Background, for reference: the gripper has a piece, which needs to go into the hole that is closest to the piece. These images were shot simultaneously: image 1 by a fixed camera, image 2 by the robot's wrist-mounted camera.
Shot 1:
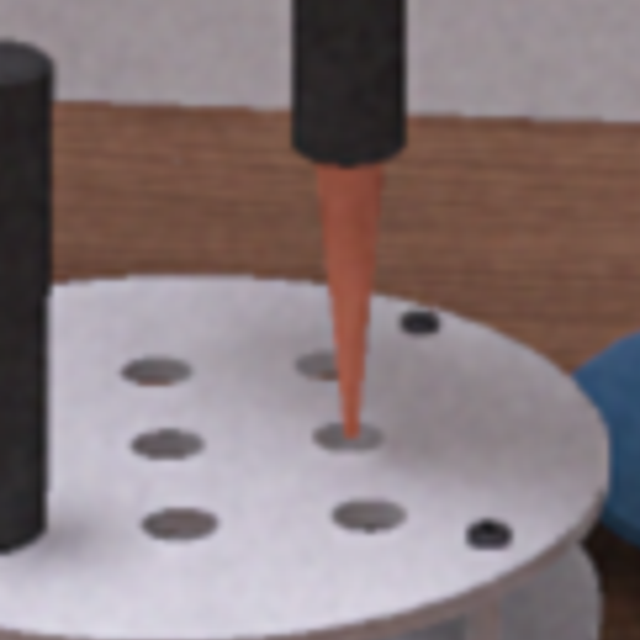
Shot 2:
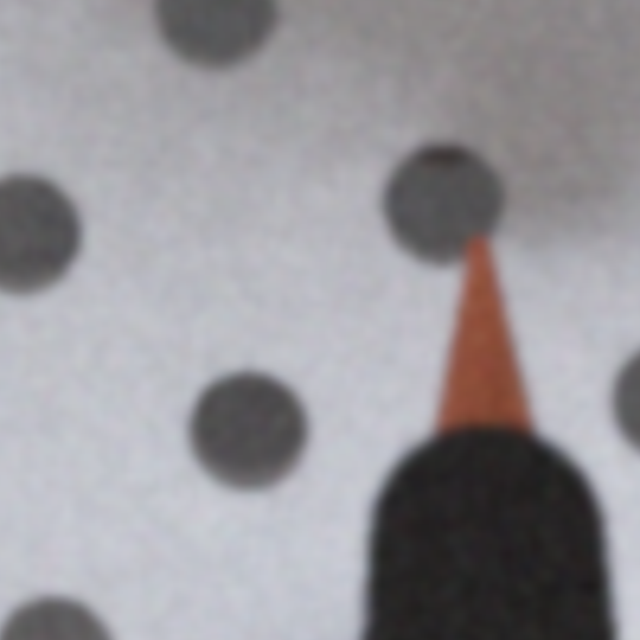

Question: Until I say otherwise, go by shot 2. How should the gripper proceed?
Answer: Swing the piece's rear end 3.0° toward the viewer, pivoting on its tip. Move the piece 3 mm to the left and 3 mm toward the viewer. Then slide it straight in.
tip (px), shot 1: (351, 435)
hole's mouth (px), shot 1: (348, 437)
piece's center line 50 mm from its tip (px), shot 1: (349, 126)
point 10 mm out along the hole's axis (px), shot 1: (350, 376)
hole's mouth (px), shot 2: (443, 205)
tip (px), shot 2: (479, 247)
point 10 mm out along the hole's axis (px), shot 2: (443, 247)
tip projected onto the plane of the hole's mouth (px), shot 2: (479, 238)
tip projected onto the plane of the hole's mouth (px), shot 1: (350, 449)
